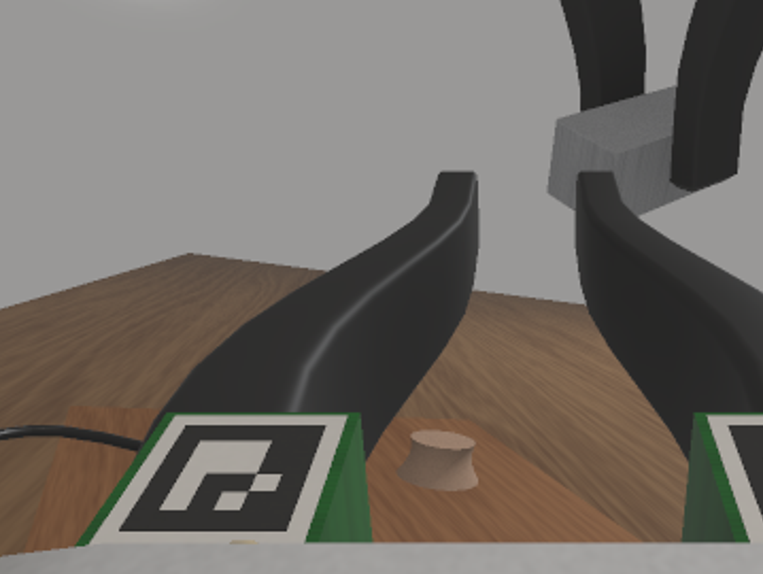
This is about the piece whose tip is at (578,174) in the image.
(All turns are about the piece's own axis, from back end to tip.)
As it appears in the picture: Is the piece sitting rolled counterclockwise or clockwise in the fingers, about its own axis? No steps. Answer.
Clockwise
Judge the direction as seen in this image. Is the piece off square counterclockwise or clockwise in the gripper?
Clockwise
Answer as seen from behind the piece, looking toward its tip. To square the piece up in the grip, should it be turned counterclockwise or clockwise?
Clockwise
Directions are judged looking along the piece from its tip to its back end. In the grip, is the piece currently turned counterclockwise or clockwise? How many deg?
Clockwise, 12 degrees
